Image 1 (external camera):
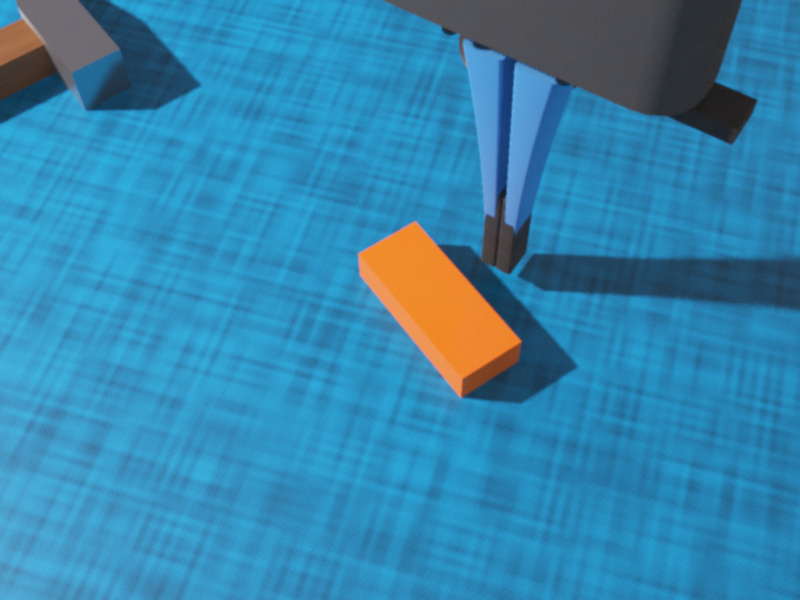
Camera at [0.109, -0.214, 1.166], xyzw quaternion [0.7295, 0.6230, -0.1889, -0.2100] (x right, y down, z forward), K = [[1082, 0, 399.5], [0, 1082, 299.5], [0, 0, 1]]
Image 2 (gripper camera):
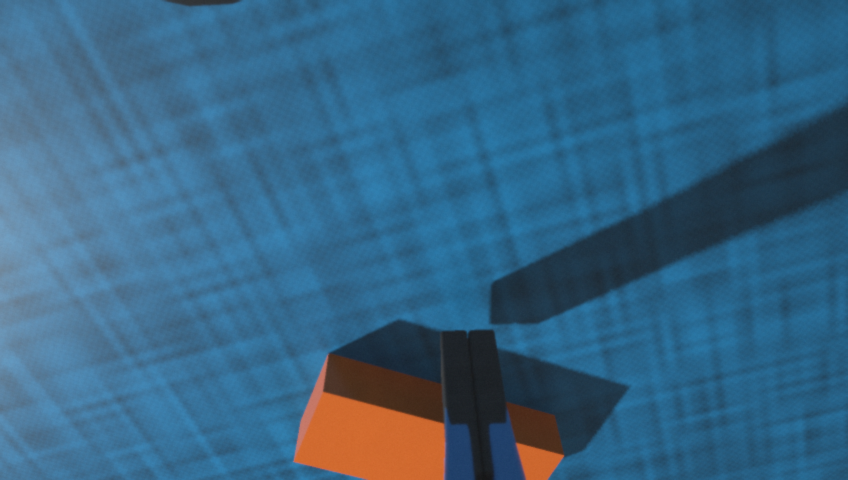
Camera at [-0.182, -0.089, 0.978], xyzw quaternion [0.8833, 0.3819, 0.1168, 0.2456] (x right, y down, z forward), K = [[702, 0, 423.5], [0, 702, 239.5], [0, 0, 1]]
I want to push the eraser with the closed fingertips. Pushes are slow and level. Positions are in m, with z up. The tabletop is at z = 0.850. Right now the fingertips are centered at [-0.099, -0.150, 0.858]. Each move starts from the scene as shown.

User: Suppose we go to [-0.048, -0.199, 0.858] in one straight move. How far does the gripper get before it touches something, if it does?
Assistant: About 0.012 m

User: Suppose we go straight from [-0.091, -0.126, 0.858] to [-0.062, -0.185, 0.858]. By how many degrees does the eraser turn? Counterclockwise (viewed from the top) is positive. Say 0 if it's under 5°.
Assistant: -53

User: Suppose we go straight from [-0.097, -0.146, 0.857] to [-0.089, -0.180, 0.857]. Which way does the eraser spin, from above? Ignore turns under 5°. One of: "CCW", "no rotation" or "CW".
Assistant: CCW

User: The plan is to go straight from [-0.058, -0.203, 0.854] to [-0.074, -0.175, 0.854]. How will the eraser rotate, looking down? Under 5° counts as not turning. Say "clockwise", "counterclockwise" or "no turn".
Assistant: counterclockwise

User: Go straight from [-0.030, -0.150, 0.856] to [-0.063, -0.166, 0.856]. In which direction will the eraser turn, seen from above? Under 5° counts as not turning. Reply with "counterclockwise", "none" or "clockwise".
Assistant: none

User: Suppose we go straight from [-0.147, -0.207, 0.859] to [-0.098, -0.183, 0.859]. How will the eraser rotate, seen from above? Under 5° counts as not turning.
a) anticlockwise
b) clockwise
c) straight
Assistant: c

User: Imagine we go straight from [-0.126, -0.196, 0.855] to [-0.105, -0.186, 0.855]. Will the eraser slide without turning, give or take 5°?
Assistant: Yes

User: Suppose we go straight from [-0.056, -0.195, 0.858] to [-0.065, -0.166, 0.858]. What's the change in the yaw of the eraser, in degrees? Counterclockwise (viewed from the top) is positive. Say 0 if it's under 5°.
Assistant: 30

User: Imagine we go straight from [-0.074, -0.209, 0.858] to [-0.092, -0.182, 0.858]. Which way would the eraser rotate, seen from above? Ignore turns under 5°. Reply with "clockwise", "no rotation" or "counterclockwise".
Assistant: clockwise

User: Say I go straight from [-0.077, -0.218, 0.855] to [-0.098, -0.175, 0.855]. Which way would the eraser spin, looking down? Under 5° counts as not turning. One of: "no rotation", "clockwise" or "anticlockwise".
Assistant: clockwise

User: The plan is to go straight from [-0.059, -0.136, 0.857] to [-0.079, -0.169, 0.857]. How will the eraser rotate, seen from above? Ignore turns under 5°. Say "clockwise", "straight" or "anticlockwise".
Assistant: clockwise

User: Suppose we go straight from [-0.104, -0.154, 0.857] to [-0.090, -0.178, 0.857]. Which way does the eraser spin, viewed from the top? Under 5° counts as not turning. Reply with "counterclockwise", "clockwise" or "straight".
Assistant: counterclockwise

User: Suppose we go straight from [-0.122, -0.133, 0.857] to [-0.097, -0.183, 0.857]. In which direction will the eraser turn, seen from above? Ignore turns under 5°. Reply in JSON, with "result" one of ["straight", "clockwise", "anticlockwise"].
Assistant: {"result": "anticlockwise"}

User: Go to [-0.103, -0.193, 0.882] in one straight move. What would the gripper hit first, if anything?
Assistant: Nothing
